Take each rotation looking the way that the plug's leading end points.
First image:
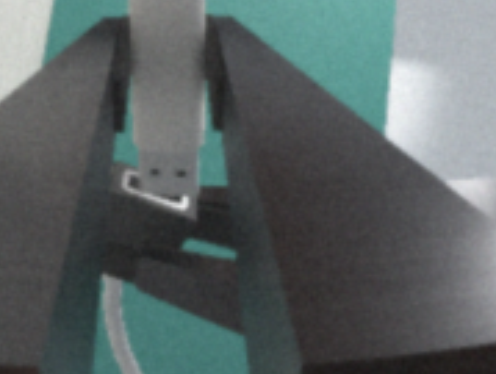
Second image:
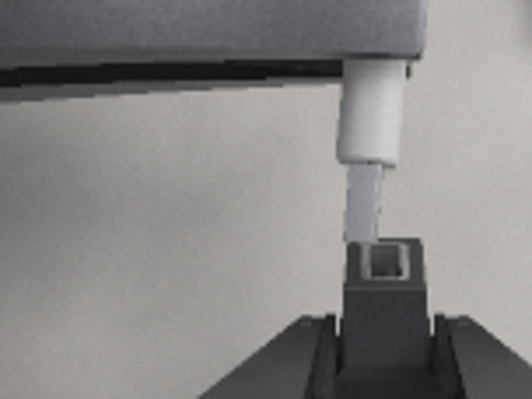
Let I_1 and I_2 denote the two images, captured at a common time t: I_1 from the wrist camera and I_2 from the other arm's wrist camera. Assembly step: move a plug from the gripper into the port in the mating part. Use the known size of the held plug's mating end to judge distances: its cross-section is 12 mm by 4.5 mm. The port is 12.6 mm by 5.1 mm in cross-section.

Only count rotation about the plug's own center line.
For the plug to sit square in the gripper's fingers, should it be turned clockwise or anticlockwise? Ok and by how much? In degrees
6° anticlockwise
